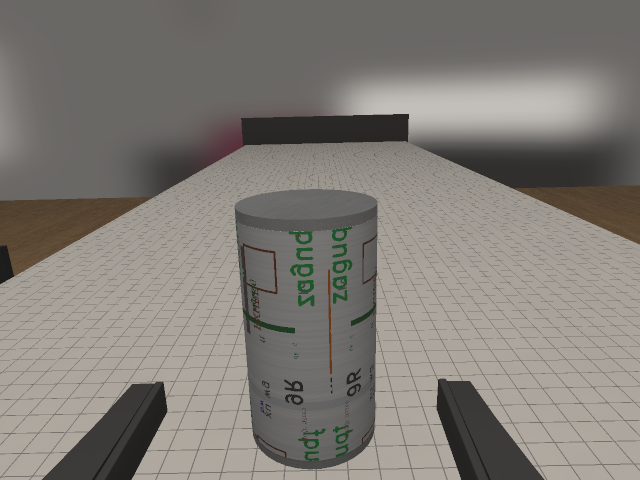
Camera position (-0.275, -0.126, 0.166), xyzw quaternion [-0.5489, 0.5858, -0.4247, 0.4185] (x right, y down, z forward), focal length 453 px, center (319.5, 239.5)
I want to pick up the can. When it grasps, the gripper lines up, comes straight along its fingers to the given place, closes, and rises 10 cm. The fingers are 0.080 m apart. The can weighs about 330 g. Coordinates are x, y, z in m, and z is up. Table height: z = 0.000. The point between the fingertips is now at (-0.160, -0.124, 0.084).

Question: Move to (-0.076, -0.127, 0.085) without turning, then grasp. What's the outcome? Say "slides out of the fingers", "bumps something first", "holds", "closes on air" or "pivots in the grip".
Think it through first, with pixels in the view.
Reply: Open fingertips: (220, 284) and (390, 282)
Their height above the table: 0.085 m
Way in: clear.
The fingers overlap it by 0.024 m from their tips.
Width at the pads: 0.062 m
Once gripped, the pads press on it about 15° from head-on.
Weight: about 330 g
Center of mass: (310, 320)
The pads can hold that.
Answer: holds

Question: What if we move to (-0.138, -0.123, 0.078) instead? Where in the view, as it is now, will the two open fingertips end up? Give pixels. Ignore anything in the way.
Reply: (183, 372) and (414, 370)

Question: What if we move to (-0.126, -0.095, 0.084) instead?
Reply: (111, 342) and (329, 340)

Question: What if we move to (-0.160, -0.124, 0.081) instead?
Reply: (167, 404) and (436, 402)

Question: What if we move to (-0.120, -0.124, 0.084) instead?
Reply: (195, 330) and (405, 328)

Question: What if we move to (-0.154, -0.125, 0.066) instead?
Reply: (181, 434) and (432, 432)
